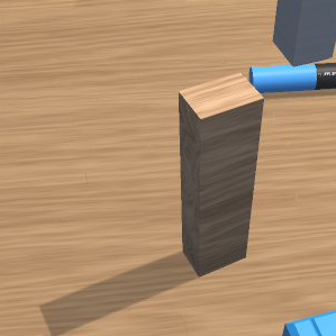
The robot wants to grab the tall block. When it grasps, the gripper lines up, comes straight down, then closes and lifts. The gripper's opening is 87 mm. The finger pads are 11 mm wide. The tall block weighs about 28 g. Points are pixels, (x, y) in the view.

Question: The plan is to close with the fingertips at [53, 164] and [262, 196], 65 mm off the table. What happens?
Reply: A finger catches its edge, and pushes it aside.
